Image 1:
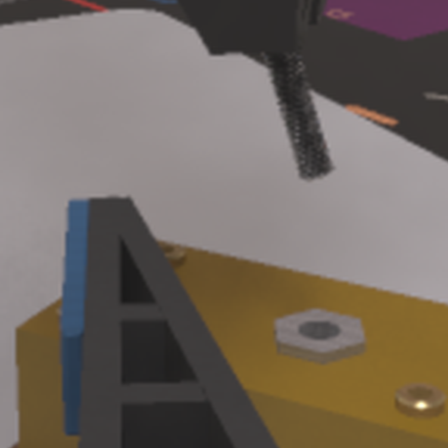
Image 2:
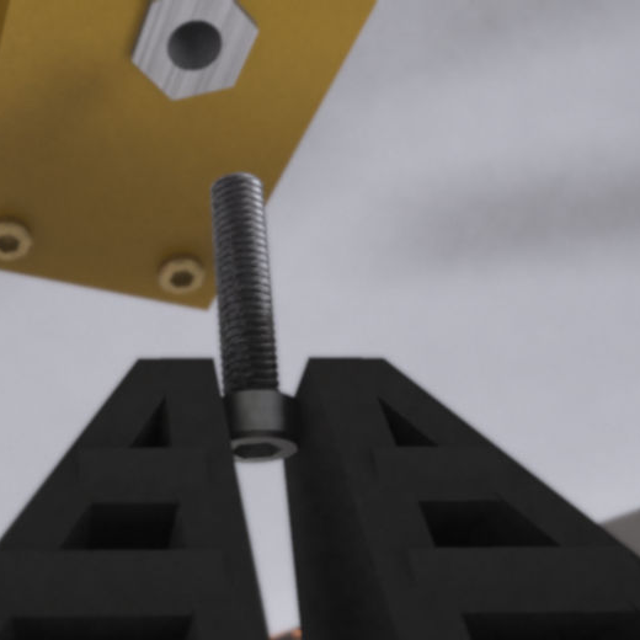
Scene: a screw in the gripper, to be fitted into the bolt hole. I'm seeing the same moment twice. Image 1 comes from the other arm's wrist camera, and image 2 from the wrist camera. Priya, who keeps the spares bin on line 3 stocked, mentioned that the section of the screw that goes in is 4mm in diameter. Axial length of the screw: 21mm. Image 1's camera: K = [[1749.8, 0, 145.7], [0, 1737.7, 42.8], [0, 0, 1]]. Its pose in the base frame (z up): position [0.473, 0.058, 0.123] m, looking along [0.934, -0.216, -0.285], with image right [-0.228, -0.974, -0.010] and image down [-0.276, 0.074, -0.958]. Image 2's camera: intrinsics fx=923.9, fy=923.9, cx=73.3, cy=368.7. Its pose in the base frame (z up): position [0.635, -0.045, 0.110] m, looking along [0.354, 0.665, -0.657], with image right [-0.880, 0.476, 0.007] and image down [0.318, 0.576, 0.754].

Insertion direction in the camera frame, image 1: [0.01, 0.96, 0.29]

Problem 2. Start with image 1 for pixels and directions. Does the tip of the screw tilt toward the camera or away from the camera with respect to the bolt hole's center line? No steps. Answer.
Toward

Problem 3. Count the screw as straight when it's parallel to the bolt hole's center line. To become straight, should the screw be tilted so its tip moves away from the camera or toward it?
It should be tilted so its tip moves away from the camera.
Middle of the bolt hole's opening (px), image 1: (319, 330)
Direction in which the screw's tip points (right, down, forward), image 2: [0.01, -0.92, 0.40]
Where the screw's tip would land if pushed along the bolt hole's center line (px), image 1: (314, 334)
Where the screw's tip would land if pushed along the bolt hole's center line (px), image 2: (209, 49)
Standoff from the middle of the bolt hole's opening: 20 mm
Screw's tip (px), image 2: (236, 186)
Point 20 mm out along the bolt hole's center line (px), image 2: (219, 186)

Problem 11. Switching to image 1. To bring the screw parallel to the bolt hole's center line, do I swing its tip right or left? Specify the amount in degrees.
Left, 17°

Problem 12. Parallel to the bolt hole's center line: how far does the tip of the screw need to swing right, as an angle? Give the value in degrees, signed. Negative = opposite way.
-17
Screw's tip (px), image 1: (317, 174)
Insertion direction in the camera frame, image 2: [-0.01, -0.75, 0.66]
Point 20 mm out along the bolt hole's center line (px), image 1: (322, 166)
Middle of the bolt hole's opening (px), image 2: (194, 46)

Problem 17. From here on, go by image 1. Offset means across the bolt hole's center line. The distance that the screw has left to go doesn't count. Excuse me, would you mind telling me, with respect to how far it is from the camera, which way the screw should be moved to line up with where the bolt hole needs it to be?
Farther from the camera

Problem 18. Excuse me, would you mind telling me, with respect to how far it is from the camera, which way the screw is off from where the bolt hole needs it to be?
Too near the camera
